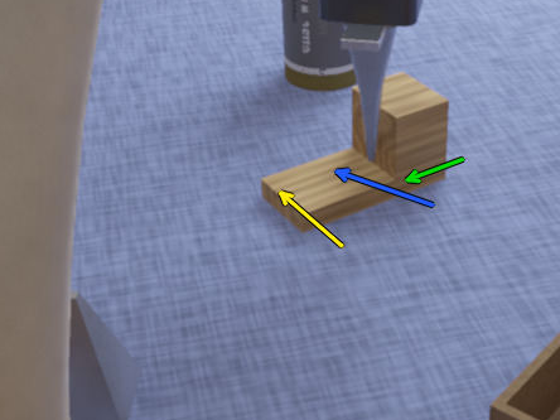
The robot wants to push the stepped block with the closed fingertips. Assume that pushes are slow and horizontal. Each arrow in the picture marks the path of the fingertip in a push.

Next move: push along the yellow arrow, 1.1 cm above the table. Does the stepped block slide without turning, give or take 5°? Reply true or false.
false
